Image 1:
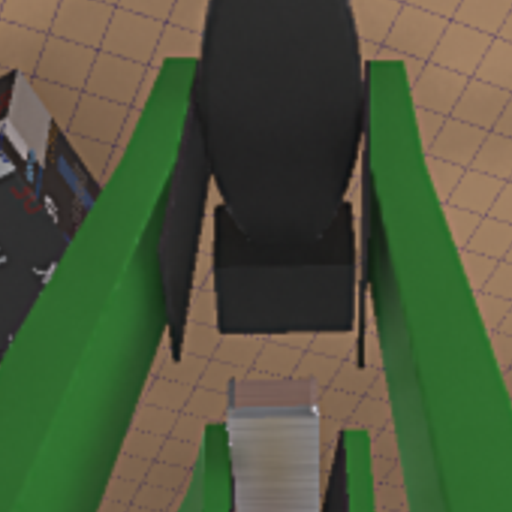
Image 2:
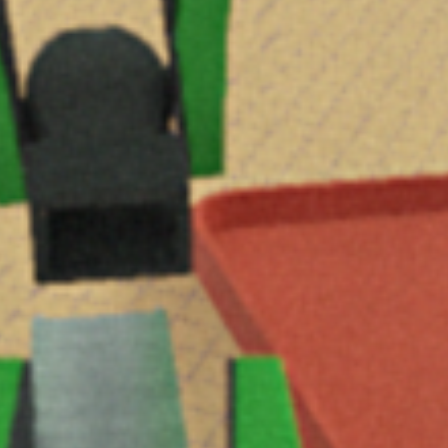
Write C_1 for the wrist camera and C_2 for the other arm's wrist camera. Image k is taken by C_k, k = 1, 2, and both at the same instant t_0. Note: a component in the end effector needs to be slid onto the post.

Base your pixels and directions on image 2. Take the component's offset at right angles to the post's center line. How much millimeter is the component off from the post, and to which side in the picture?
2 mm to the right
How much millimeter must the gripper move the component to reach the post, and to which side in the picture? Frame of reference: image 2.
2 mm to the left
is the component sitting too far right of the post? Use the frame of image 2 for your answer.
yes
